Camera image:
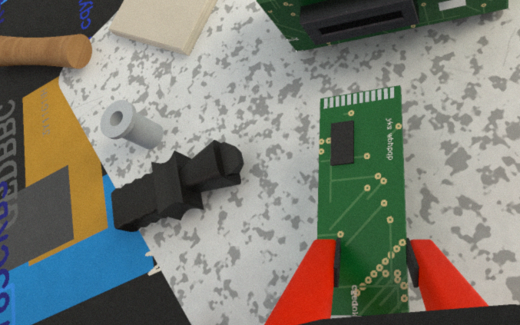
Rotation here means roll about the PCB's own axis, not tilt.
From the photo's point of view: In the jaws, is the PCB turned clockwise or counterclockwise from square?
Counterclockwise
